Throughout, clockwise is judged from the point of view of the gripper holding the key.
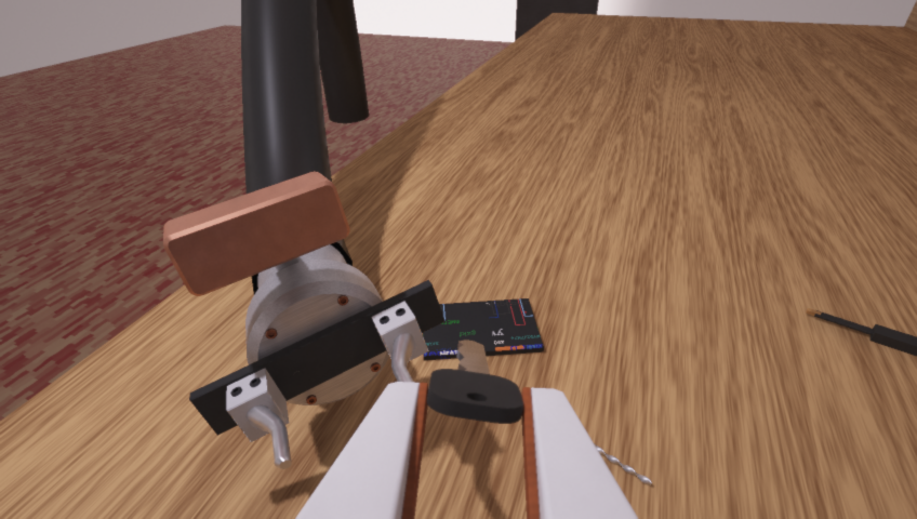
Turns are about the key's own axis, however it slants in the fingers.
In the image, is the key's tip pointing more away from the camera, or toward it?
away

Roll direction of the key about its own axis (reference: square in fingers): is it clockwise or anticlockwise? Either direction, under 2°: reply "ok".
clockwise
